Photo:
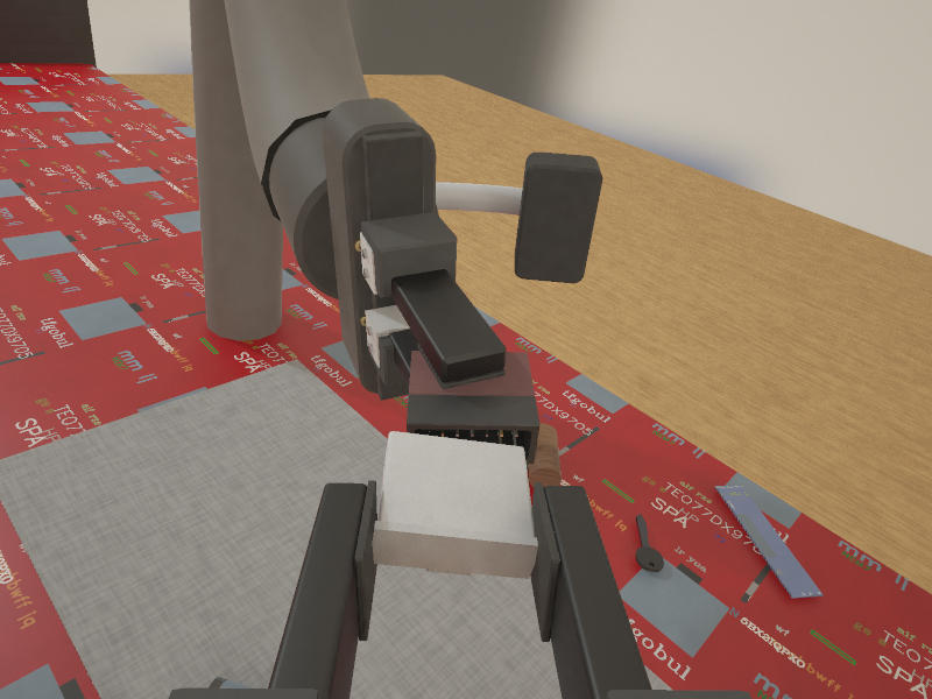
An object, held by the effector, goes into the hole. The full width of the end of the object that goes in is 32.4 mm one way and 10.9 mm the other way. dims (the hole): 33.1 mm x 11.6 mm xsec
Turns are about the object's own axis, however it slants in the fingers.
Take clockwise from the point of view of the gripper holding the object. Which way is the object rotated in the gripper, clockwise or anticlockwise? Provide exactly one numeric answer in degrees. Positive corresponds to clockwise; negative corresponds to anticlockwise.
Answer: 8.1
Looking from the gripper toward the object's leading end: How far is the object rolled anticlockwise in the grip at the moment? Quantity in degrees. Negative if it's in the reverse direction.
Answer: -8.1
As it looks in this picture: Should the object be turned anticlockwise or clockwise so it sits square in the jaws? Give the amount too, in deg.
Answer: 8.1° anticlockwise
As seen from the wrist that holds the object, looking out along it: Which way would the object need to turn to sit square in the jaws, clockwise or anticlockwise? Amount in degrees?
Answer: 8.1° anticlockwise
